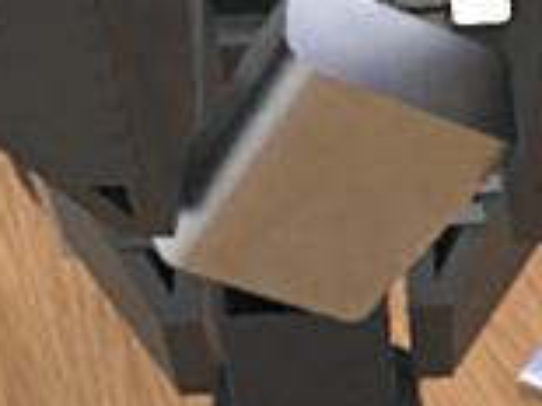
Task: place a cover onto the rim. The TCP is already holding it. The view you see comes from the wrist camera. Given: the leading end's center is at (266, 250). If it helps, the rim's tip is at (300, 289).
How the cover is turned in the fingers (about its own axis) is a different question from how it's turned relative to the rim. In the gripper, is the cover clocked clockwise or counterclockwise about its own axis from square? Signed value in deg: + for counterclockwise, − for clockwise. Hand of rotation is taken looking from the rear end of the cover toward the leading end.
1
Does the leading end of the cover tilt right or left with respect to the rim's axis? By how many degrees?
31 degrees left
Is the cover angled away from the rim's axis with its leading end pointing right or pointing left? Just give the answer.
left
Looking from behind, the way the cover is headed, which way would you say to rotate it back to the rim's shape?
Counterclockwise.
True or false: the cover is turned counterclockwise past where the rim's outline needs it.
False
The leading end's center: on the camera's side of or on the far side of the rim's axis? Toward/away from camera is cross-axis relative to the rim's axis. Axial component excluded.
camera's side
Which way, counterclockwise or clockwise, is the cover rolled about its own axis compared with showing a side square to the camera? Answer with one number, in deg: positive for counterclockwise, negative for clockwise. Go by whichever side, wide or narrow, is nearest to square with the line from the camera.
25
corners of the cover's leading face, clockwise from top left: (163, 169), (370, 240), (370, 330), (148, 261)
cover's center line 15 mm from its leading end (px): (334, 161)
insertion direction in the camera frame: [0.04, 0.68, 0.74]
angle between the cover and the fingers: 29 degrees
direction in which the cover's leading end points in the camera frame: [-0.47, 0.63, 0.62]
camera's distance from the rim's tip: 14.0 cm
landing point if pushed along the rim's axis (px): (276, 304)
